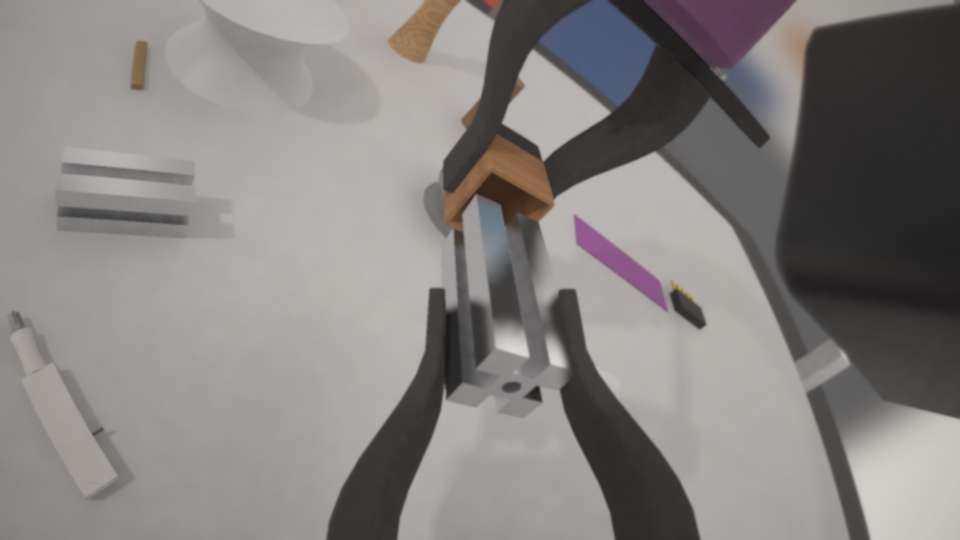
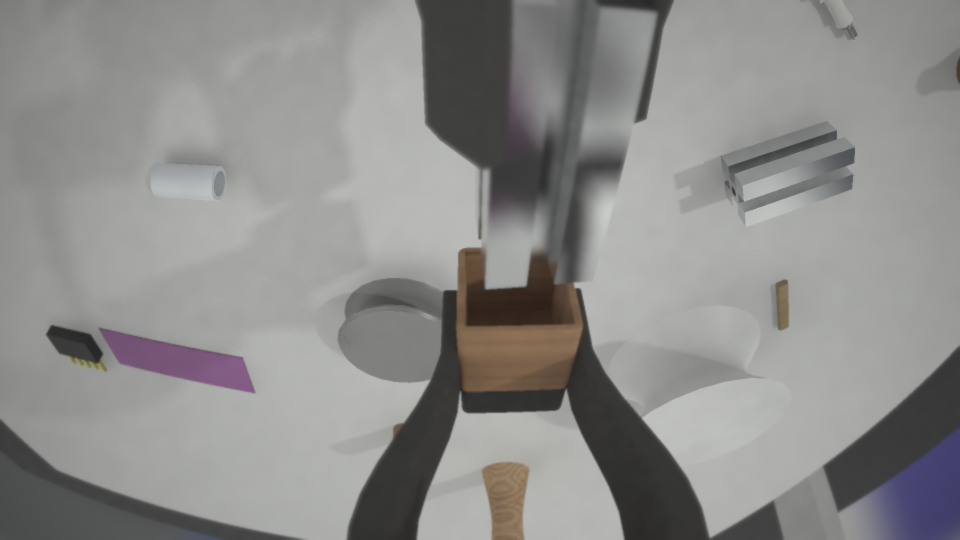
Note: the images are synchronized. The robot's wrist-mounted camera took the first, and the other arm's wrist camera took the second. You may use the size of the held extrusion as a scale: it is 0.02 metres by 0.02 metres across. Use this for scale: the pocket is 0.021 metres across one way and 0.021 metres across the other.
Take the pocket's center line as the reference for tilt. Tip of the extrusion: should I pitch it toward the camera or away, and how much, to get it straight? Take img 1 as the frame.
Toward, 3°
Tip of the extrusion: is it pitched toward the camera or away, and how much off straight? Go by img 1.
Away, 3°
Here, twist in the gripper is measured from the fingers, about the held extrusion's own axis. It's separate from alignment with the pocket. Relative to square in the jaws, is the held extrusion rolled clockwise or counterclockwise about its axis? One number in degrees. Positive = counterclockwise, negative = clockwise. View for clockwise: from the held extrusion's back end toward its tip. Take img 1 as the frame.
-29
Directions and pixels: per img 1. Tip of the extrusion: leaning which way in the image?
Left
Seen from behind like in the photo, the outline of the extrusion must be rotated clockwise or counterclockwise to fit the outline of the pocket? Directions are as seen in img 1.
clockwise
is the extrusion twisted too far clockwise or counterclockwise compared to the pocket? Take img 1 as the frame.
counterclockwise
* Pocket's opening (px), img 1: [499, 213]
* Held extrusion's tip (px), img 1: [489, 234]
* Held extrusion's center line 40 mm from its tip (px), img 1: [506, 349]
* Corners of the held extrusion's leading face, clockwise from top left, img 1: [476, 194], [538, 222], [500, 270], [440, 246]
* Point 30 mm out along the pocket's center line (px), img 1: [509, 291]
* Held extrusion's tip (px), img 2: [530, 246]
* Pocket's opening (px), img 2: [516, 285]
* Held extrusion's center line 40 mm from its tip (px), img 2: [553, 50]
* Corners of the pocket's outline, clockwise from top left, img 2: [465, 251], [560, 250], [575, 324], [464, 326]
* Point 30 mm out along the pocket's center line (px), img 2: [526, 157]
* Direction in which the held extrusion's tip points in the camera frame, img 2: [-0.01, 0.67, 0.74]
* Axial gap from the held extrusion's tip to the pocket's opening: 8.4 mm
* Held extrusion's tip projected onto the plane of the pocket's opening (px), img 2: [527, 276]
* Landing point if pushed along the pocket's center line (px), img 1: [487, 215]
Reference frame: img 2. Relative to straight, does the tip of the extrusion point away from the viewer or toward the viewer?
away
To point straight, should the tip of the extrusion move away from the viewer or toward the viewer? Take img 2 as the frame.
toward
